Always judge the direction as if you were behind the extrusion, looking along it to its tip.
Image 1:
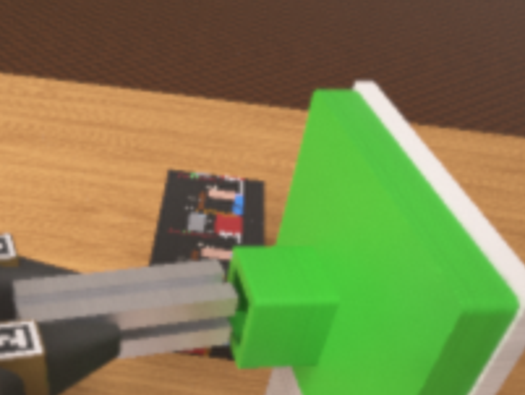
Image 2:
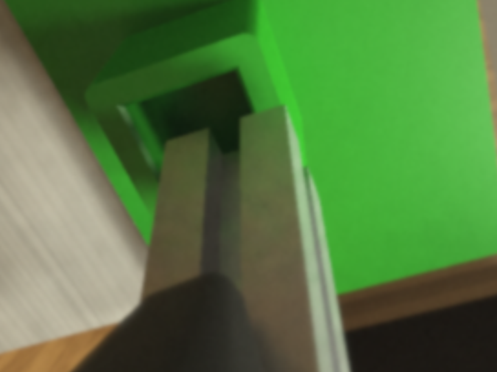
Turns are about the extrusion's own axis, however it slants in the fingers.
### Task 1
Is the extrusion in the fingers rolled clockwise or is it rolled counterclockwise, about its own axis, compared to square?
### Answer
Clockwise

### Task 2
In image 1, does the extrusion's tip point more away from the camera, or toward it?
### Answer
Away
